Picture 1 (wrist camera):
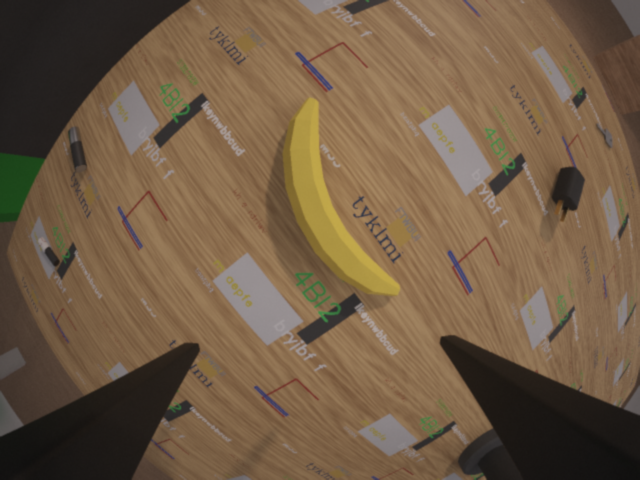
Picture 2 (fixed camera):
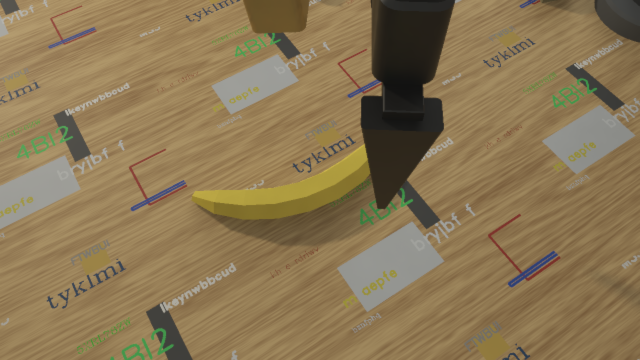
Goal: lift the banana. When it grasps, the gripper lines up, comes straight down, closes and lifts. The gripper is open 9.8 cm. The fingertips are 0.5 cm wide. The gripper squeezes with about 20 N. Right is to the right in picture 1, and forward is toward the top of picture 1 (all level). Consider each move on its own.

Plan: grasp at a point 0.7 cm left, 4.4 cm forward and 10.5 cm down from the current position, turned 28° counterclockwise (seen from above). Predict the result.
A finger hits the table on the way in.

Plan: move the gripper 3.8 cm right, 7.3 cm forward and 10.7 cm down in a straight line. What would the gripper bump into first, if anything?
The banana

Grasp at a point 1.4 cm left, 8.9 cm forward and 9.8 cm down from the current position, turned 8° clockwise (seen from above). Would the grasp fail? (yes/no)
no
